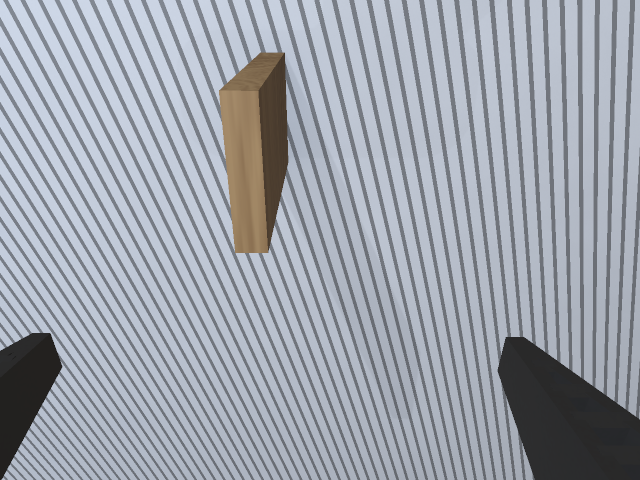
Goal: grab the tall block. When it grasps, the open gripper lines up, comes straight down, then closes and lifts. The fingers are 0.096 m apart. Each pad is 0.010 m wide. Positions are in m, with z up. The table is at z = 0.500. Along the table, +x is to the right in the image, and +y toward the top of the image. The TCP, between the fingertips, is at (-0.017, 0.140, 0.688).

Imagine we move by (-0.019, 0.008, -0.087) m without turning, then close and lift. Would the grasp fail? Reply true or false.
false

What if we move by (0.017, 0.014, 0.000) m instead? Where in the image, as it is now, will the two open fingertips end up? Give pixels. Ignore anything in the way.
(123, 299) and (601, 303)

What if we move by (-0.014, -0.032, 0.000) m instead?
(35, 446) and (419, 450)

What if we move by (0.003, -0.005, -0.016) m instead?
(107, 320) and (488, 323)
